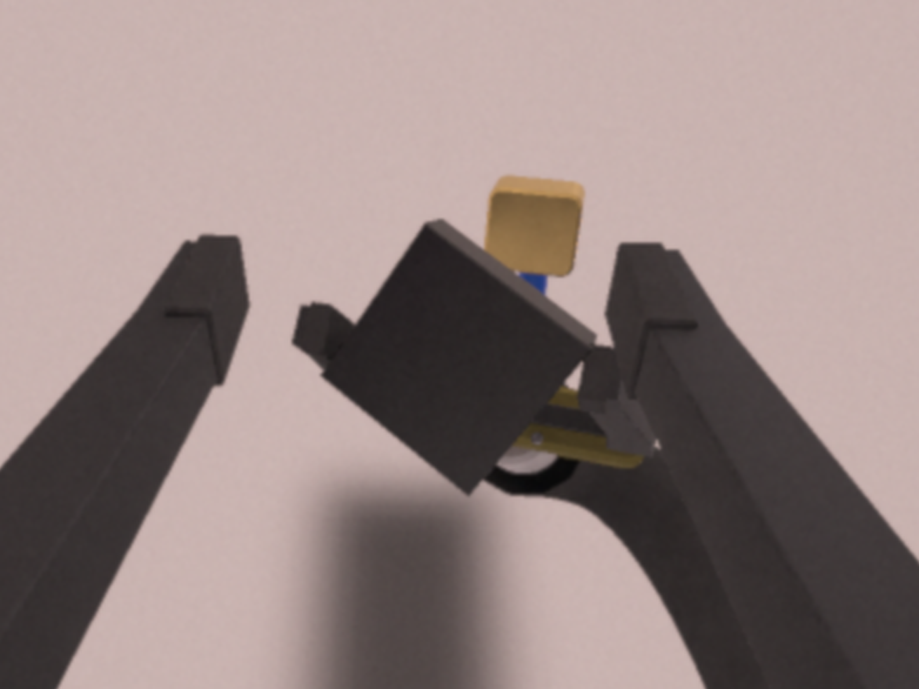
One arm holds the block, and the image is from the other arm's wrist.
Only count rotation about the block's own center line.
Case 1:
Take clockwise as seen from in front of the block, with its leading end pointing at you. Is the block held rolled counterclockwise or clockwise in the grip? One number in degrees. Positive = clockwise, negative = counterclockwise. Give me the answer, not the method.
30.0
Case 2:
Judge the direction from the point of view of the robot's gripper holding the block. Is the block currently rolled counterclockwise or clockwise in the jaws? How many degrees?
30.0° counterclockwise
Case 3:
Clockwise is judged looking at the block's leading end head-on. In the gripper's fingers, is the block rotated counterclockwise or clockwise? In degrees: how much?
30.0° clockwise
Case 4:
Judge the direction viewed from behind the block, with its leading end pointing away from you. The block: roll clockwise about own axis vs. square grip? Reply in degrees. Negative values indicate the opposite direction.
-30.0
